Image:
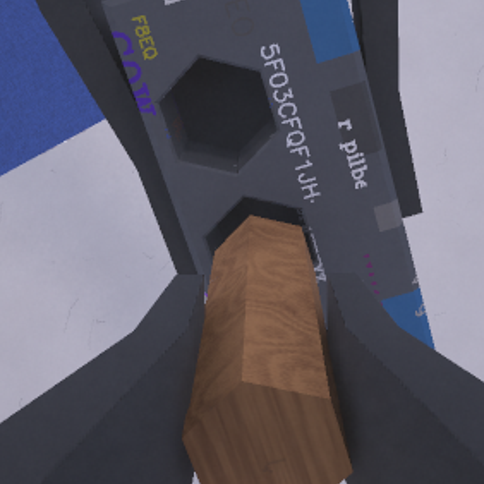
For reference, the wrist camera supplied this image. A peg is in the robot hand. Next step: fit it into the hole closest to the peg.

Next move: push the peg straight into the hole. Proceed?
Yes. It's lined up and straight, so push it straight in.
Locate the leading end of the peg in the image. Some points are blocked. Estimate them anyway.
(265,262)
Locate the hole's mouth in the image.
(261,250)
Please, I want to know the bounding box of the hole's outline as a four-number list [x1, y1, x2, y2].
[207, 199, 314, 299]
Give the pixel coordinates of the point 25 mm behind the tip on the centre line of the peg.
(266,316)
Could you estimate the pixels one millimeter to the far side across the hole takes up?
4.5
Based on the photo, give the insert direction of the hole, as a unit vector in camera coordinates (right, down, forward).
[0.00, -0.32, 0.95]
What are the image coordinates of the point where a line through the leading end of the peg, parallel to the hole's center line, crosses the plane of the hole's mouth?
(265,250)
